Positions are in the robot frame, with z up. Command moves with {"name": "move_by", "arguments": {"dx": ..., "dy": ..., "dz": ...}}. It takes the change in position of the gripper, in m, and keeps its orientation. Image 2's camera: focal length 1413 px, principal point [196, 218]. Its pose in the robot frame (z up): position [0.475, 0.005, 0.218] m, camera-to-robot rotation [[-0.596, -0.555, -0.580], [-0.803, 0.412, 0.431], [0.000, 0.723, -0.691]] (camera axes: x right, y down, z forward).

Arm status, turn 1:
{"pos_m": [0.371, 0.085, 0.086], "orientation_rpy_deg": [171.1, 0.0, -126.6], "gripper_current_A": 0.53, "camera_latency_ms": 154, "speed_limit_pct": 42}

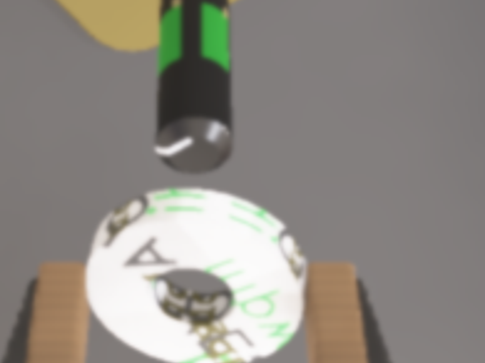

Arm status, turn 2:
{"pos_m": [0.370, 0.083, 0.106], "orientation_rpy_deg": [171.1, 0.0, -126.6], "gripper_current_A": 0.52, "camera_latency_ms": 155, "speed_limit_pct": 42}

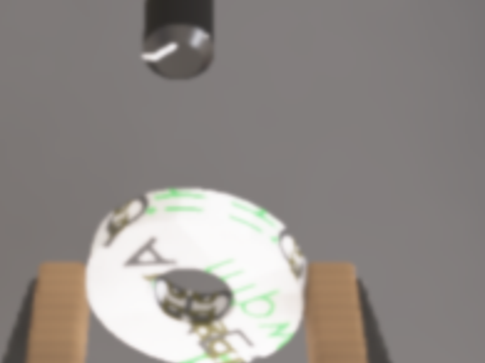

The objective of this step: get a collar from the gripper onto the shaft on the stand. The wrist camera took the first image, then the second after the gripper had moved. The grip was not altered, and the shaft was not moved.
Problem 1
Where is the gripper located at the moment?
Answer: [0.370, 0.083, 0.106]
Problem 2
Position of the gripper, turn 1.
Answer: [0.371, 0.085, 0.086]
